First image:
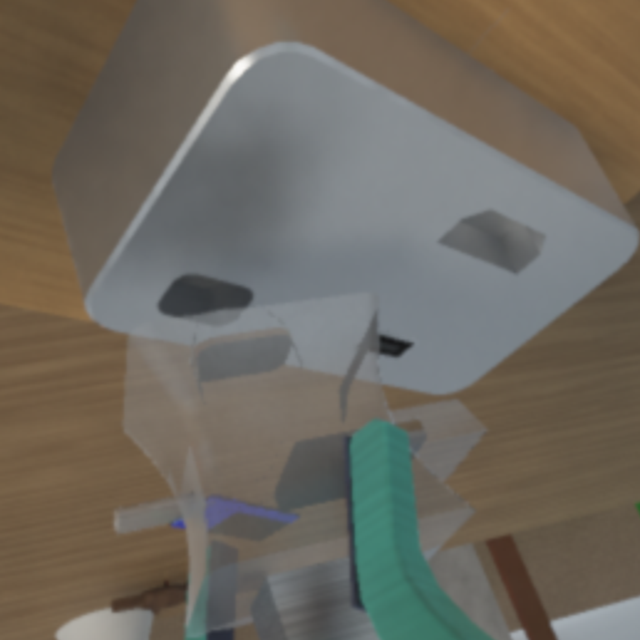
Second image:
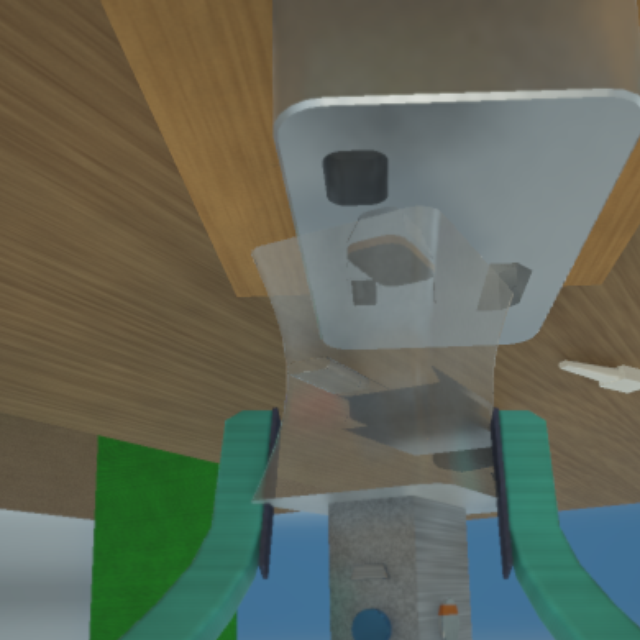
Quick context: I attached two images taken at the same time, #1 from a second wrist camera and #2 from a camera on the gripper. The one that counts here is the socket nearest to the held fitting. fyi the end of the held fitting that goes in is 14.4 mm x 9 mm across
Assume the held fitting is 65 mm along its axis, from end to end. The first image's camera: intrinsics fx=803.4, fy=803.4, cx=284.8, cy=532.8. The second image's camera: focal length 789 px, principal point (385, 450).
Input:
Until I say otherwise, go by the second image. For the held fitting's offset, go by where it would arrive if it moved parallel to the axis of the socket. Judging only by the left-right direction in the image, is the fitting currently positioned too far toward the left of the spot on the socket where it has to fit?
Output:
No
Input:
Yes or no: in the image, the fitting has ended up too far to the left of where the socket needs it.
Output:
No
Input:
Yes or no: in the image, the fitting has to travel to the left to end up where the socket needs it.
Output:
Yes
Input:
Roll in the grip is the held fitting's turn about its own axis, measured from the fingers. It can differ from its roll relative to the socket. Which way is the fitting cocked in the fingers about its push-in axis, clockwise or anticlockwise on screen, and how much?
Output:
anticlockwise, 26°
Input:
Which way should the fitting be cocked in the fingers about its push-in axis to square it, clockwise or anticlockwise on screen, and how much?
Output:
clockwise, 26°
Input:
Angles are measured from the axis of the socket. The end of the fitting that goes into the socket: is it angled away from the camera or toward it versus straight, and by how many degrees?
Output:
Toward the camera, 2°
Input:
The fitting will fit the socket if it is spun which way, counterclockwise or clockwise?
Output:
clockwise
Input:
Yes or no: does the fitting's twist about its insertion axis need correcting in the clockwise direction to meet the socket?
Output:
Yes
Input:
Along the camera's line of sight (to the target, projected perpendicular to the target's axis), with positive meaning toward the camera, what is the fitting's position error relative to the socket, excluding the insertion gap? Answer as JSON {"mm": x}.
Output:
{"mm": 1.5}
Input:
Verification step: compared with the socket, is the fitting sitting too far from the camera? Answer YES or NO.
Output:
NO
